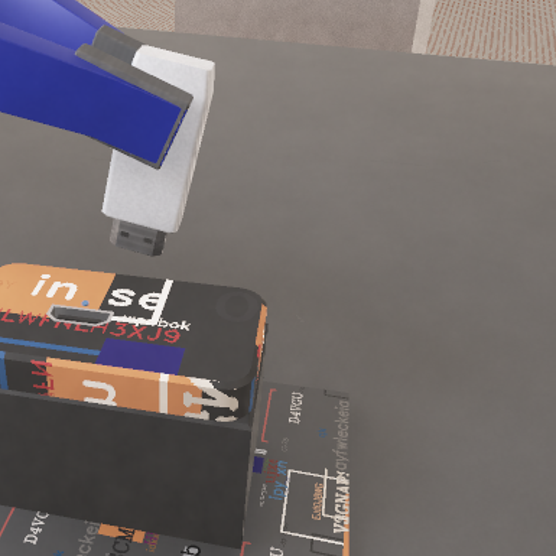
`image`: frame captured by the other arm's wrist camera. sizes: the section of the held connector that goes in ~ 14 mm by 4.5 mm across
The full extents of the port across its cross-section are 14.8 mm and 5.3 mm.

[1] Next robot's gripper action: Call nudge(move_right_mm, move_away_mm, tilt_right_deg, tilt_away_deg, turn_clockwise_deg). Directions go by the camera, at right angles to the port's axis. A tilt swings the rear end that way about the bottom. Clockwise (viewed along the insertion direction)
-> nudge(-15.1, -15.6, -11, 0, 0)
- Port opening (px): (79, 315)
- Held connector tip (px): (135, 247)
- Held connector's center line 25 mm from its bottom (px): (154, 159)
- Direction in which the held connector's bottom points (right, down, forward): [-0.18, 0.83, 0.53]
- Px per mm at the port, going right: 4.0
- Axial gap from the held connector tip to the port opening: 10 mm
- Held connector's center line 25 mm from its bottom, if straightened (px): (133, 158)
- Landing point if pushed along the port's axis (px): (135, 280)
